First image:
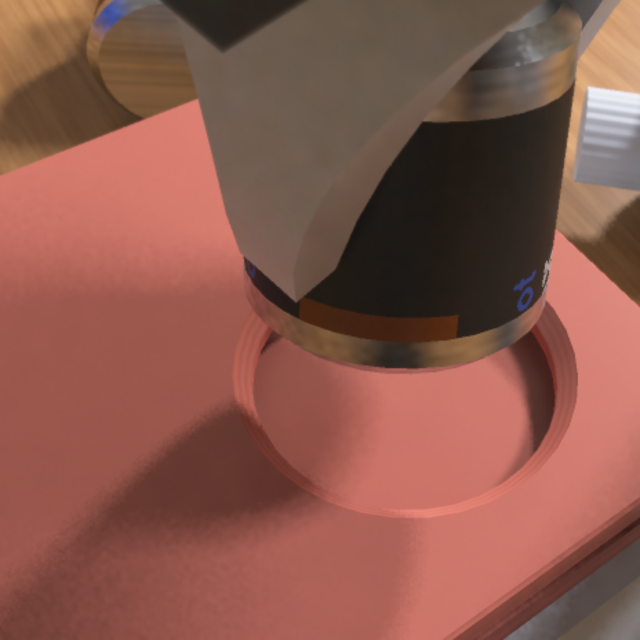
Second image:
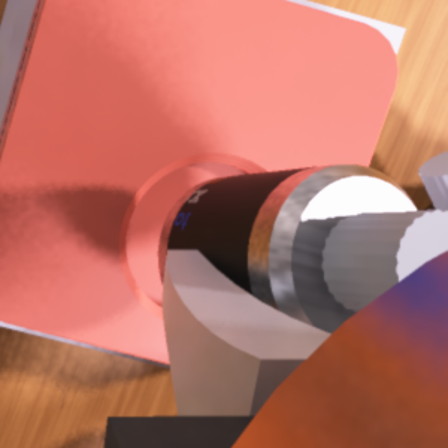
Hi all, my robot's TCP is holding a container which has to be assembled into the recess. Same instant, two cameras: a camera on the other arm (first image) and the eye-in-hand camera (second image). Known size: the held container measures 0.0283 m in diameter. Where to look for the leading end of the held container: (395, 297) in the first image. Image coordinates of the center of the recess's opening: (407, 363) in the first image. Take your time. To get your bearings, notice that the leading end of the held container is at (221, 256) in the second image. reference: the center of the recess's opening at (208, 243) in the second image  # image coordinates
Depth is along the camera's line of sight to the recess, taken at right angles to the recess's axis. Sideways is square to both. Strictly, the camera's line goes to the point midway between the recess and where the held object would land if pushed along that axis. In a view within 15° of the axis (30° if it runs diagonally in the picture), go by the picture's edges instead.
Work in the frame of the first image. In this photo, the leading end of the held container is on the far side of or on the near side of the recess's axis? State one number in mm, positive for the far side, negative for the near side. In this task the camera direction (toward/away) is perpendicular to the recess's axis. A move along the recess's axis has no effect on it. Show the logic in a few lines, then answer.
The first image: leading end at (395, 297), recess at (407, 363)
The second image: leading end at (221, 256), recess at (208, 243)
Let g be the gap along the axis, d the offset away from the first image's camera, and s the offset to the right in the first image
s ≈ -1.8 mm
In the first image it looks 6.0 mm out along the axis: 0.61 g + 0.79 d + 0.01 s = 6.0
In the second image it looks 1.2 mm across the axis (down is positive): -0.87 d + 0.49 s = 1.2
Solving: g = 13.0 mm, d = -2.4 mm
Answer: -2.4
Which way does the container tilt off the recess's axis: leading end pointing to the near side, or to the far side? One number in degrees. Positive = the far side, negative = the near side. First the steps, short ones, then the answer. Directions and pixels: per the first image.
If it were straight, the container would be seen about 40° from end-on
It's seen about 58° from end-on
Its back end leans 58 - 40 = 18° to the far side, so its leading end points to the near side
Answer: -18
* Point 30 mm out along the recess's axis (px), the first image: (428, 151)
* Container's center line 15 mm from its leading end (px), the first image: (406, 155)
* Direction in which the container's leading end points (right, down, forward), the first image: [-0.10, 0.91, 0.40]
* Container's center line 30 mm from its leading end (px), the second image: (356, 262)
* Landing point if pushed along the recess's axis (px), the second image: (193, 242)
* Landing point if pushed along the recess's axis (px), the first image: (388, 381)
